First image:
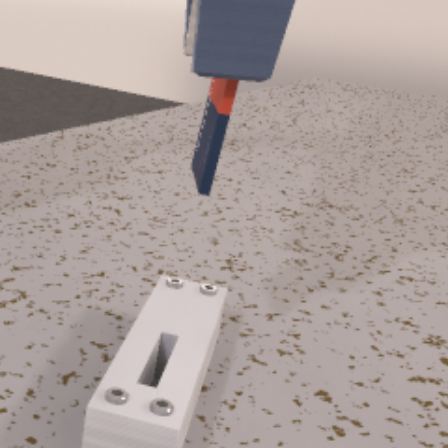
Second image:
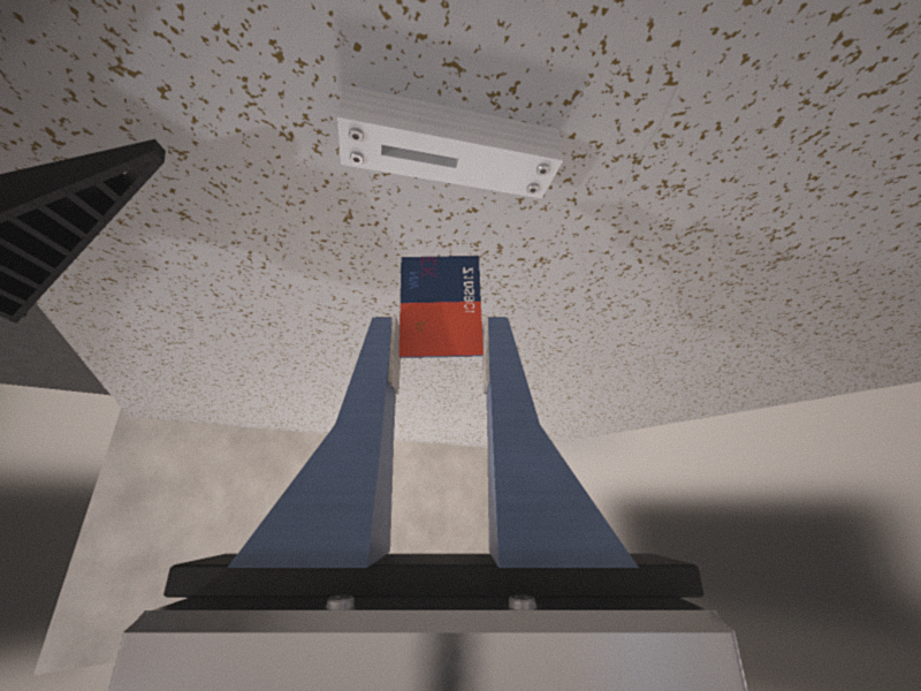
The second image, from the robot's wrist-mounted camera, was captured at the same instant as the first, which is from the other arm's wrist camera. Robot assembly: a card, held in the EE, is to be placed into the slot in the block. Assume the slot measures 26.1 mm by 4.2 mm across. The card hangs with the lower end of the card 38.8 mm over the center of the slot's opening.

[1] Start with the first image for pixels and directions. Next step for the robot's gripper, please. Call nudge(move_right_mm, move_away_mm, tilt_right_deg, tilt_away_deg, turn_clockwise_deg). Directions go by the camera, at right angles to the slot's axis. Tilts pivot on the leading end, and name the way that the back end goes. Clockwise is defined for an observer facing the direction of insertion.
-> nudge(-2.0, -7.7, -4, -2, 12)
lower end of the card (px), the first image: (199, 180)
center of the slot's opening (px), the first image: (159, 358)
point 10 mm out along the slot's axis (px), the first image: (165, 317)
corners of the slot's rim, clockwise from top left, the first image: (161, 332), (179, 335), (156, 388), (136, 383)
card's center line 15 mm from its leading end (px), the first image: (217, 107)
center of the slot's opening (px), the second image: (420, 156)
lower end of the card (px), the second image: (440, 257)
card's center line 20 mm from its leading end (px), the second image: (440, 317)
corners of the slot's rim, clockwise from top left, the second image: (381, 144), (458, 158), (456, 168), (380, 155)
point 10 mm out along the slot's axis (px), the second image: (418, 179)
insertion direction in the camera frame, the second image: [0.00, -0.93, 0.37]
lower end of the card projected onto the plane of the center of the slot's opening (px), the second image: (442, 163)
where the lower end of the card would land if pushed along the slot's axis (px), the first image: (170, 344)
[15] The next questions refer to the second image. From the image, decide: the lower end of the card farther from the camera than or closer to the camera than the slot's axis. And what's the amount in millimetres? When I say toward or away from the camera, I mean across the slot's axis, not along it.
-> 2.1 mm farther
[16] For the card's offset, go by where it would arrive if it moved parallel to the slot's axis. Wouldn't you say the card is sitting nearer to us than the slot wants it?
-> No
